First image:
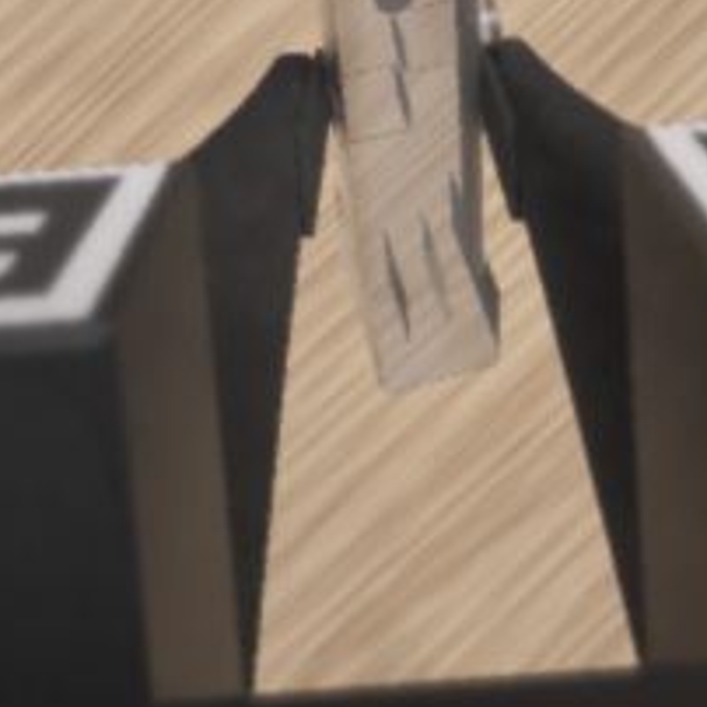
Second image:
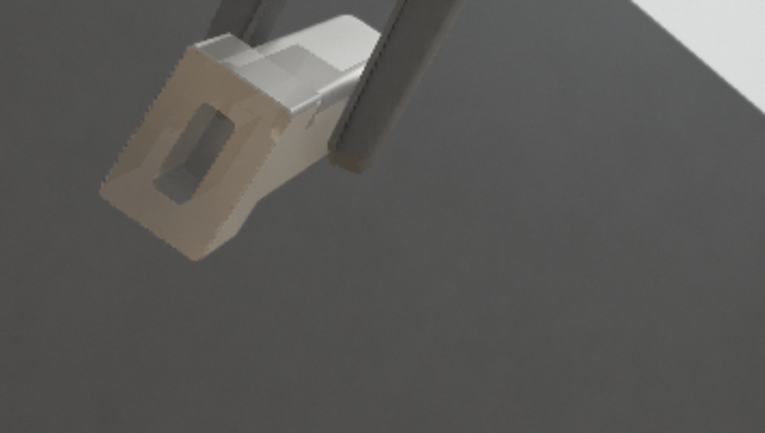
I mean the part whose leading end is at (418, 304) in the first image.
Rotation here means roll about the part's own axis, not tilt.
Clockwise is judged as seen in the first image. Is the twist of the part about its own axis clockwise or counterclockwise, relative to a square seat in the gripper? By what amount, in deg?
13° counterclockwise

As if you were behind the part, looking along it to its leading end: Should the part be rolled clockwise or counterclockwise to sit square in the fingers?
Clockwise

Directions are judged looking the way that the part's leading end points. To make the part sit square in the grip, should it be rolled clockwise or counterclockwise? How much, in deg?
13° clockwise

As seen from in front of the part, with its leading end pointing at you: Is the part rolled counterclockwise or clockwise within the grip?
Clockwise
